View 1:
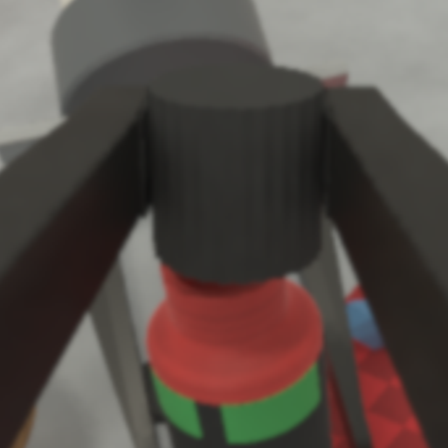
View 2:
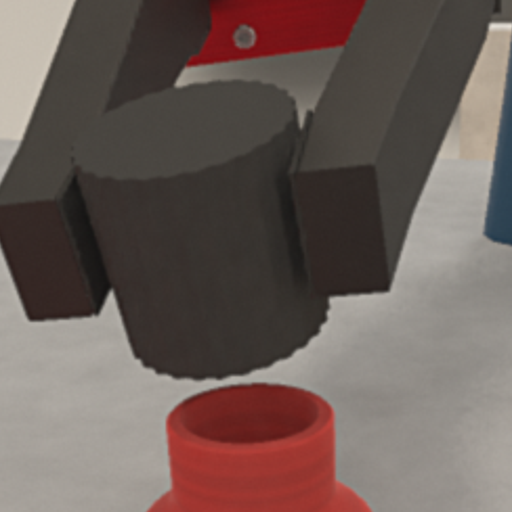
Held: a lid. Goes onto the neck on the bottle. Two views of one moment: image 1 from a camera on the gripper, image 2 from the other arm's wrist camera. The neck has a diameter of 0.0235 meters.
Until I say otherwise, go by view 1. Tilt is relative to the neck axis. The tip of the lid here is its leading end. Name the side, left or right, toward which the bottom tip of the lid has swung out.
left

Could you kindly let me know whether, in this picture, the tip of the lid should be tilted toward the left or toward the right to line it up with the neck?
The tip should be tilted toward the right.

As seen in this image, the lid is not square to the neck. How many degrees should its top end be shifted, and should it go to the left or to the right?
7.3 degrees, to the left

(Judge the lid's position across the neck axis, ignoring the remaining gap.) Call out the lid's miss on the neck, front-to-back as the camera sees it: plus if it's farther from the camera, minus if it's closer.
-10 mm

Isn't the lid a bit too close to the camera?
Yes

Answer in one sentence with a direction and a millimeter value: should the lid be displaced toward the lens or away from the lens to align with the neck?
It should be displaced 10 mm away from the lens.

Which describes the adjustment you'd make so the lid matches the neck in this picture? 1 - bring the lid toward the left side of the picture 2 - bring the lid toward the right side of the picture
1

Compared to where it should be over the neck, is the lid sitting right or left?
right

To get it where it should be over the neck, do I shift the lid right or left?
left

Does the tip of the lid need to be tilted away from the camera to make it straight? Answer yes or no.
yes

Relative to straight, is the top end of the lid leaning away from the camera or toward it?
It leans 12.8 degrees away from the camera.

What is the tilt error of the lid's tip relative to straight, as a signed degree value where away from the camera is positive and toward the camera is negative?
-12.8°
